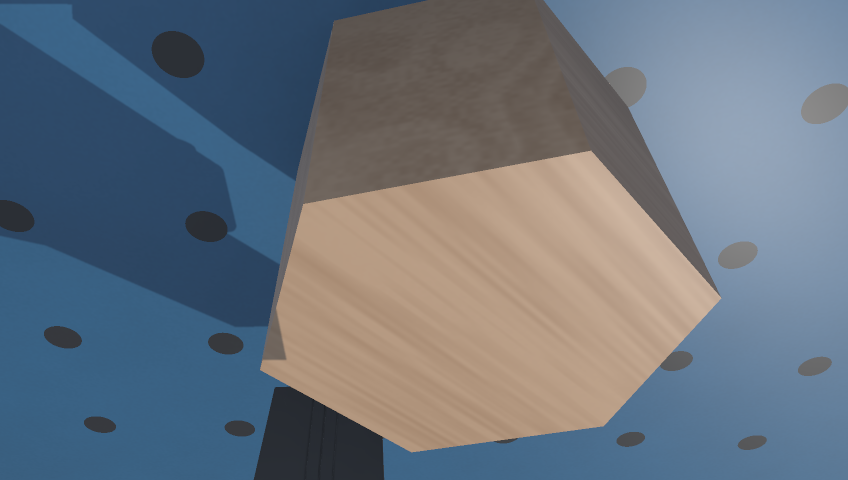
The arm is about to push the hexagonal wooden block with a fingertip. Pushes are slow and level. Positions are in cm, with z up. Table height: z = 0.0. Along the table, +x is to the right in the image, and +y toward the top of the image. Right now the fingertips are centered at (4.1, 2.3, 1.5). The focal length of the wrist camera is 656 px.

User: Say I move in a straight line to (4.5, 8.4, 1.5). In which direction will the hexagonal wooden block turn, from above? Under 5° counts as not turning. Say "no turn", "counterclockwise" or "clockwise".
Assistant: clockwise
